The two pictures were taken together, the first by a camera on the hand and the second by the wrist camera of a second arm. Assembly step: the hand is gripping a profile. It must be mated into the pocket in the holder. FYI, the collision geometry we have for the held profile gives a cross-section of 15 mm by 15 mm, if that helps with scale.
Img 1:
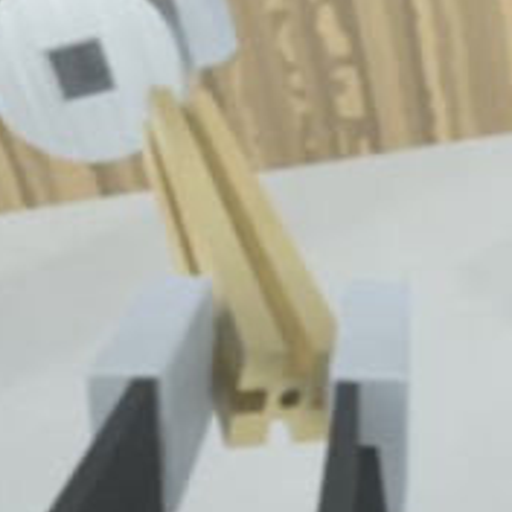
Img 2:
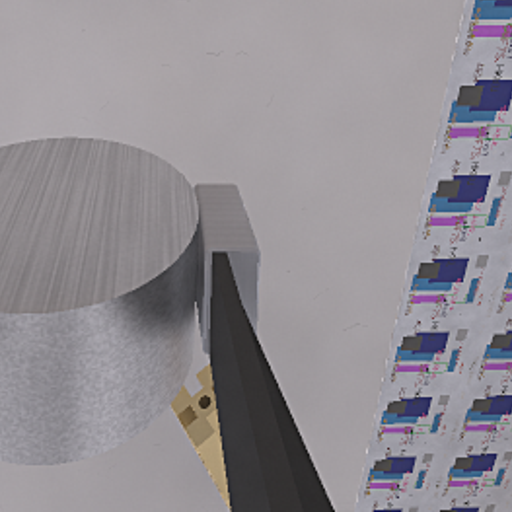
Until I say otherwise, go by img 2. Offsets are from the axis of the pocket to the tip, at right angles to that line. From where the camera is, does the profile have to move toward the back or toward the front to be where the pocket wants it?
front
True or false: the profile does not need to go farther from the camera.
True
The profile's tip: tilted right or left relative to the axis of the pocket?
left
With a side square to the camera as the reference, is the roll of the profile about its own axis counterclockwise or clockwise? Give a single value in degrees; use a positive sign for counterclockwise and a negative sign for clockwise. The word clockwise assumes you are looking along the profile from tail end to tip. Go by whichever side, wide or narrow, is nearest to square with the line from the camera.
-6.5
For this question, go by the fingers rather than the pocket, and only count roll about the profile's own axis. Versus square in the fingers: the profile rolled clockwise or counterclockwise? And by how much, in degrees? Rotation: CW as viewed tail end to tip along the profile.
clockwise, 13.8°
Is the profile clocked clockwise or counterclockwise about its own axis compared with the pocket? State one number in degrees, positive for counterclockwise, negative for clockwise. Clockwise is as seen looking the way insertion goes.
-28.1
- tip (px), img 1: [174, 115]
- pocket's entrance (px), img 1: [79, 73]
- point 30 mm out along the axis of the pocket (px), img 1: [36, 108]
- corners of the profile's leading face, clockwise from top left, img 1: [148, 84], [208, 91], [198, 145], [138, 140]
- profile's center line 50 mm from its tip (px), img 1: [210, 203]
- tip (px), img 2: [204, 402]
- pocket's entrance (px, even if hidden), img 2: [57, 327]
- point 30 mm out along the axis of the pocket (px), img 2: [64, 429]
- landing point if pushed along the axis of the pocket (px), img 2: [208, 298]
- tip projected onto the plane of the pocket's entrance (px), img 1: [201, 77]
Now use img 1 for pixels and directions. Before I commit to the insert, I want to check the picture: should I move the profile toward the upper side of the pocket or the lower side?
Move it toward the upper side in the picture.
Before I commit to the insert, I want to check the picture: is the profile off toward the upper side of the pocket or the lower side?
It's off toward the lower side in the picture.
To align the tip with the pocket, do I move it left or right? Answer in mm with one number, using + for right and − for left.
-35.3
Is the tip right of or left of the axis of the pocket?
right
